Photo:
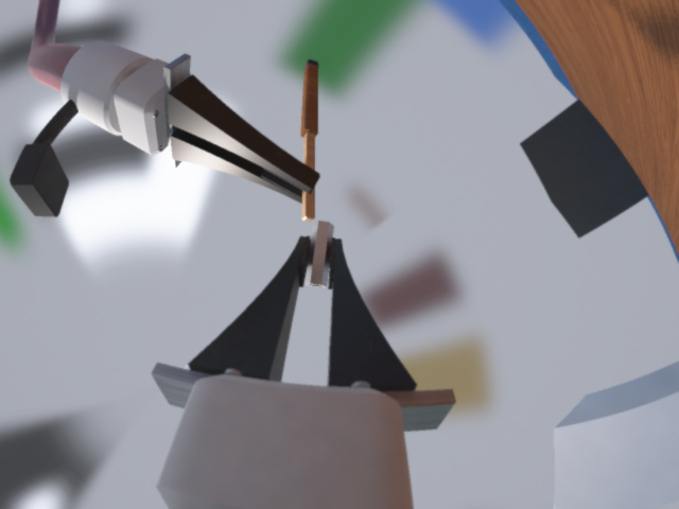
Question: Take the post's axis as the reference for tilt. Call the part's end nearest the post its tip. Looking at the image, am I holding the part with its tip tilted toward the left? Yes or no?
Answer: No

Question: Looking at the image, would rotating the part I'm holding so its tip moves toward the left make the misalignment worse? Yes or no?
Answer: No

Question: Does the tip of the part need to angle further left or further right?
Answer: Further left

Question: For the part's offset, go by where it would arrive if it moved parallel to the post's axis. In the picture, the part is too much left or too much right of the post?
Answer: Too much right

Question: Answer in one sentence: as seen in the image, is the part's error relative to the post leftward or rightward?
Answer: Its error is rightward.

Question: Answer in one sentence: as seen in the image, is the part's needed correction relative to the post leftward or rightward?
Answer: Its needed correction is leftward.

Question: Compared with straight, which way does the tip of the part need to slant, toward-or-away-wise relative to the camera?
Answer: Away from the camera
